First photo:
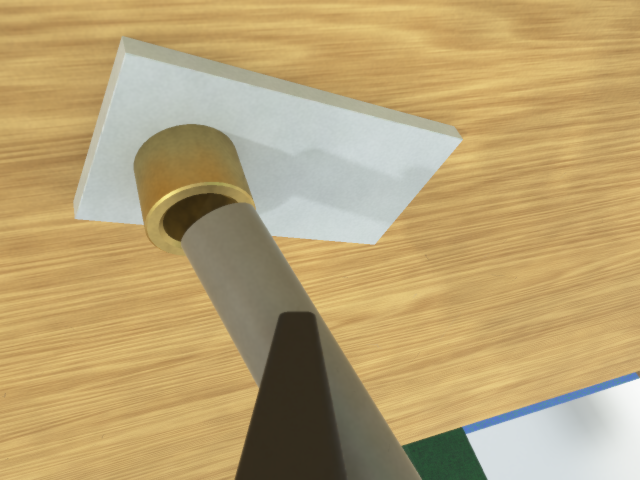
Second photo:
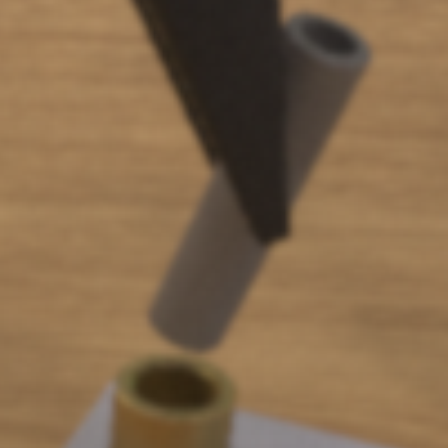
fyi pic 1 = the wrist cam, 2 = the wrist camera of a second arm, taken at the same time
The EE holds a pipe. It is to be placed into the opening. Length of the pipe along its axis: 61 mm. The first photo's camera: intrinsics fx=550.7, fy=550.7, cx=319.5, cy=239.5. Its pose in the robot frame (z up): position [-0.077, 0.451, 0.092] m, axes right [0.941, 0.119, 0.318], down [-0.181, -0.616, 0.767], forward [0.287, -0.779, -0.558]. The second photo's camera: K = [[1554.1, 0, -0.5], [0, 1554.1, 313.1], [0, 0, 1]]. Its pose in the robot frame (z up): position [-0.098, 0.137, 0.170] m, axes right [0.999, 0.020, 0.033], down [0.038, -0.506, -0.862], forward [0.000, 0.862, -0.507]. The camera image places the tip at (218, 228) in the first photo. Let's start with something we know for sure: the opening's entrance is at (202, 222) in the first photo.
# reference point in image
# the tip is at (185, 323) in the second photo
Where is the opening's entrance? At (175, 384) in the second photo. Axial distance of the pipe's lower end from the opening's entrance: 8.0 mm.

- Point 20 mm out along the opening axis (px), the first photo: (225, 308)
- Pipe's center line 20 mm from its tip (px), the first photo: (274, 323)
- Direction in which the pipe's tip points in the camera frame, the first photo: [-0.52, -0.80, 0.31]
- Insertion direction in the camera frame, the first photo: [-0.32, -0.77, 0.56]
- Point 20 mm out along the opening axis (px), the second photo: (186, 285)
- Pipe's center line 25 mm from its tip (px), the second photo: (239, 217)
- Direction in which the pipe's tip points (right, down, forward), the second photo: [-0.28, 0.71, 0.64]
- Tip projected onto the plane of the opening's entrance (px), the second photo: (181, 362)
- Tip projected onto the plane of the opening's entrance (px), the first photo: (209, 195)
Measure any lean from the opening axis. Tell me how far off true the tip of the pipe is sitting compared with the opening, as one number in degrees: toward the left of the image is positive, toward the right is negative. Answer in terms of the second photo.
16°
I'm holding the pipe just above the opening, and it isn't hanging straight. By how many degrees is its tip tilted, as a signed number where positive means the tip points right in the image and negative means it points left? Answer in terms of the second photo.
-16°
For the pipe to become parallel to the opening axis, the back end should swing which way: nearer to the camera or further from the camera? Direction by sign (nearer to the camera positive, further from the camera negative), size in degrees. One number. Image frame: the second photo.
-9
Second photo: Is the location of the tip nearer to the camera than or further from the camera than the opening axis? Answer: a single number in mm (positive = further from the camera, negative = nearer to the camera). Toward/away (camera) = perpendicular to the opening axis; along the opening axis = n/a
7.6
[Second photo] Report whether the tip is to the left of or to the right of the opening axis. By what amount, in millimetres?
Right, 0.6 mm
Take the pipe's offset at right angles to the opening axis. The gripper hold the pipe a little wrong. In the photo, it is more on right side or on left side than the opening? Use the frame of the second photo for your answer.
Right side
